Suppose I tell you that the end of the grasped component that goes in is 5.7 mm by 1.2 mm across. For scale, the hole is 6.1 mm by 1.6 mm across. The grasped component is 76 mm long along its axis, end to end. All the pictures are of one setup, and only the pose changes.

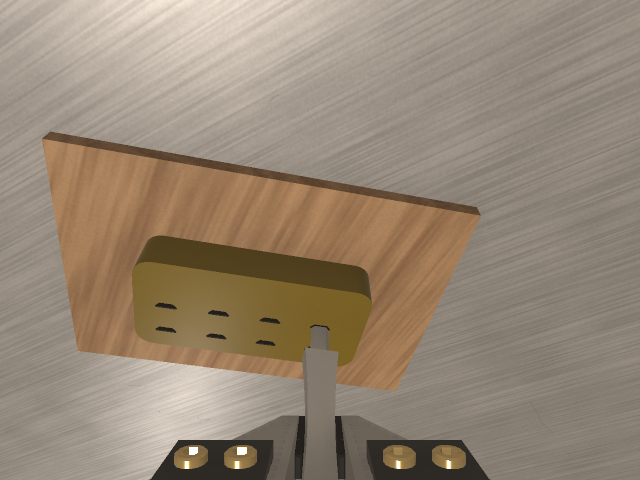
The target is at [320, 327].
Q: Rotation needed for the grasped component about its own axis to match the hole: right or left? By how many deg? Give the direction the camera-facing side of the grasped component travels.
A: 0 degrees
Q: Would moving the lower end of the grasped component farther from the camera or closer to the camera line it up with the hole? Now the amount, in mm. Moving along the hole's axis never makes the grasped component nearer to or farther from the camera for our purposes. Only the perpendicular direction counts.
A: 0.0 mm

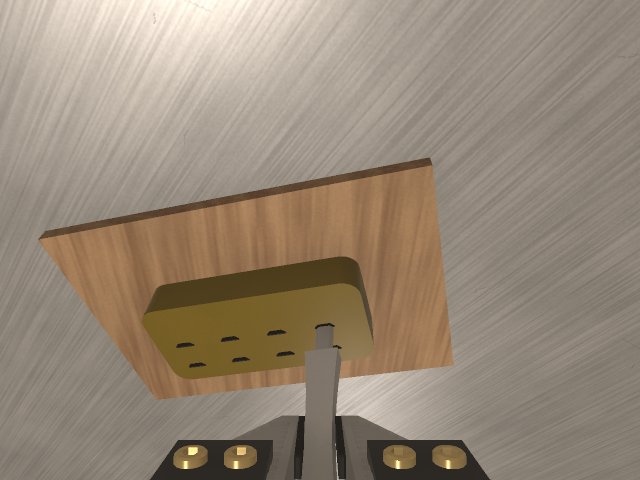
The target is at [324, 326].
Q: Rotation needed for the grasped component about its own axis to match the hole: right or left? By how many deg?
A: 0 degrees
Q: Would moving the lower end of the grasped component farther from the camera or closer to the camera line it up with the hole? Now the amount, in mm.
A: 0.0 mm

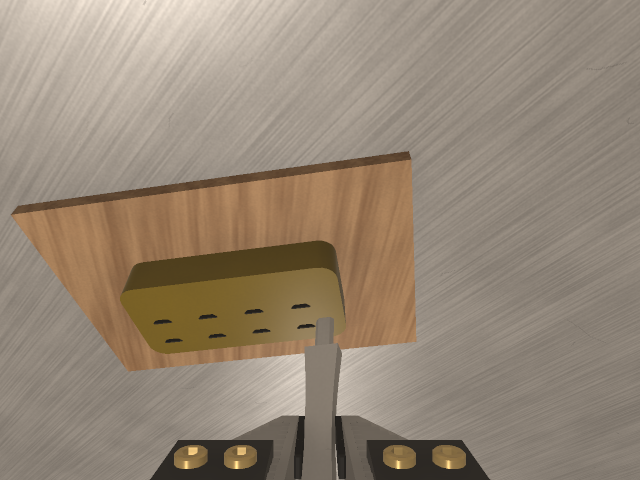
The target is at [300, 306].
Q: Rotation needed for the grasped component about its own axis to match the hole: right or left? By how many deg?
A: right, 6 degrees
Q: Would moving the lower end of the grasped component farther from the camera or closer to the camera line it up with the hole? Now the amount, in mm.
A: farther, 5.6 mm

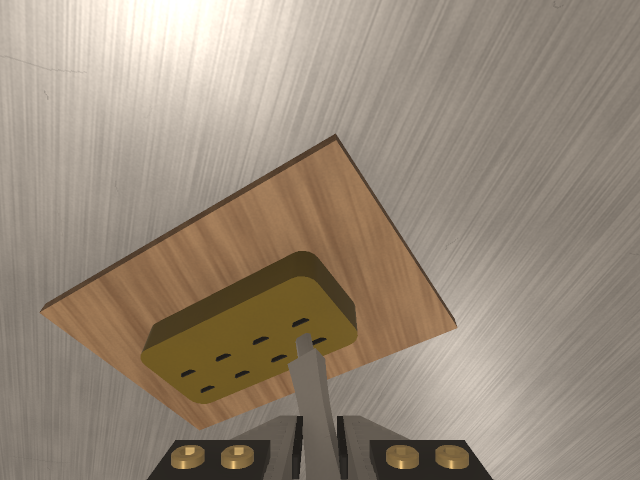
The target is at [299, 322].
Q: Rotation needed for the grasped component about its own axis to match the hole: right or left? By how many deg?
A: left, 1 degree
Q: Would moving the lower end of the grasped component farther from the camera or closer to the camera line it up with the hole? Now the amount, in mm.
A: closer, 2.7 mm

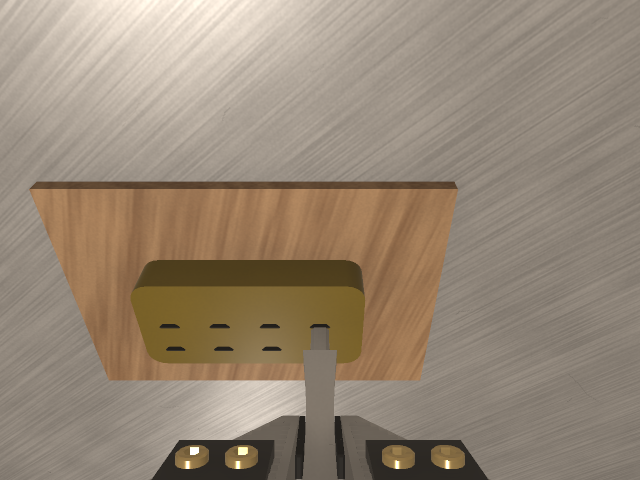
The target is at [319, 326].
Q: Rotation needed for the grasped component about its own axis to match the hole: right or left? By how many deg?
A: 0 degrees
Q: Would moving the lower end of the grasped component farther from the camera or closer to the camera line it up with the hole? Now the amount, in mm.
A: 0.0 mm
